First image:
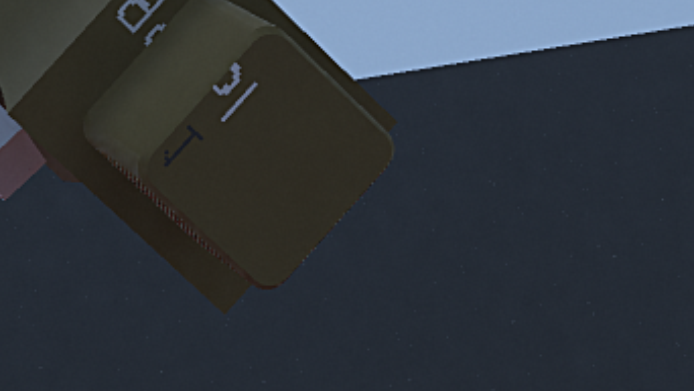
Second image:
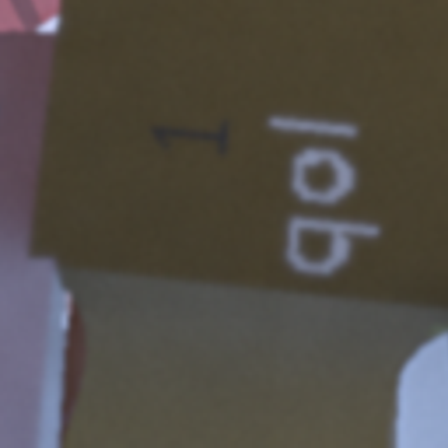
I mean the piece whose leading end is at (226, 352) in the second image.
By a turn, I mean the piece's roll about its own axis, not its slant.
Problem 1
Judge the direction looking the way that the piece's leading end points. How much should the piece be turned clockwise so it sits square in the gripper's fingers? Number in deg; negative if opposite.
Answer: -4.9

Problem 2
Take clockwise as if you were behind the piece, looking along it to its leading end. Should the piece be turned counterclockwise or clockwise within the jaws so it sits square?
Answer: Counterclockwise

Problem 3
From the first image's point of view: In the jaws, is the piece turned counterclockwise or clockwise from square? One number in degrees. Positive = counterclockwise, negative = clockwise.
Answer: 4.9

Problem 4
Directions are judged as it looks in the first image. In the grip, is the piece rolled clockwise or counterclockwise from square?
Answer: Counterclockwise

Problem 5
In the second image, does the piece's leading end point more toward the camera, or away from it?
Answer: Away
